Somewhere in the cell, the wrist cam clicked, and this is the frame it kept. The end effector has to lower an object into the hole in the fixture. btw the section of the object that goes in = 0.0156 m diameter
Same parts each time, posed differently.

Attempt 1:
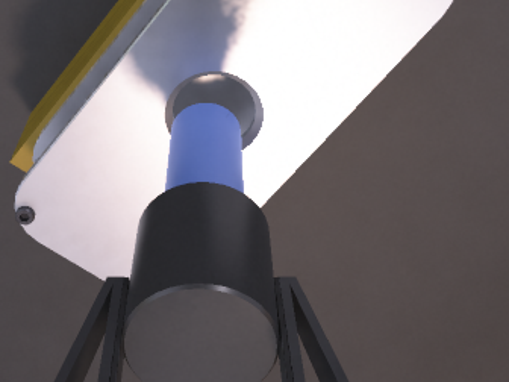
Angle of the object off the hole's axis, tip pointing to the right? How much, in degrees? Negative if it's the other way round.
1
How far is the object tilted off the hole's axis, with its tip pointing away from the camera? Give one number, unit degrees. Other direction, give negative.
-2

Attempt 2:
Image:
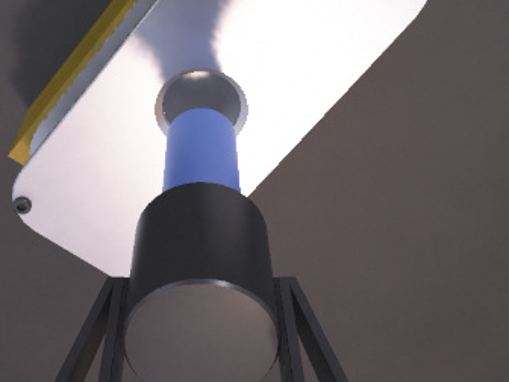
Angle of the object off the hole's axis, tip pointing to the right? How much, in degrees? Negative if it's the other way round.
0
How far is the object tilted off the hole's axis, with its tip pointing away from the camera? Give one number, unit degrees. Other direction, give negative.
0

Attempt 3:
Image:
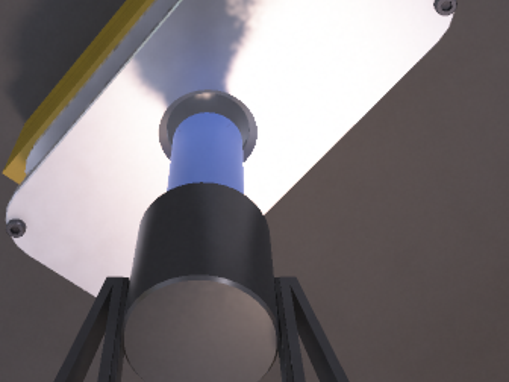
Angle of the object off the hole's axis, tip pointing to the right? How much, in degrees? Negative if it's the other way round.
1
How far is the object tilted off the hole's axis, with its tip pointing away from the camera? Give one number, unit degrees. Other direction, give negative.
1

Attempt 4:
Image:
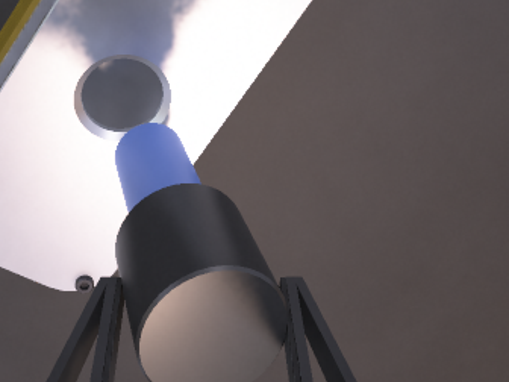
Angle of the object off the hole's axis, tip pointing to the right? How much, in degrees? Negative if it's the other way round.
-6
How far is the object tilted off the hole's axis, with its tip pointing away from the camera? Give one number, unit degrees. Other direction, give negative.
3

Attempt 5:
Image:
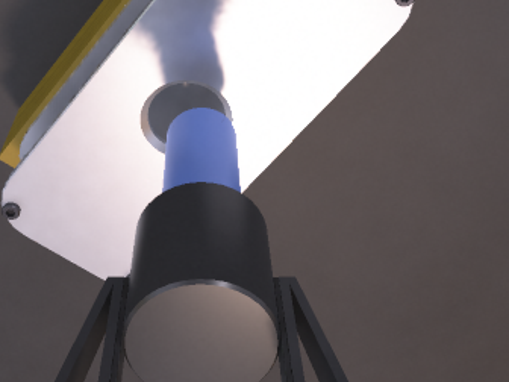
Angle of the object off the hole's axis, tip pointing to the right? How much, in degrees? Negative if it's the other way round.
0
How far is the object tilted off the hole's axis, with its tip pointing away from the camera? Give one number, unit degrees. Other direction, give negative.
2
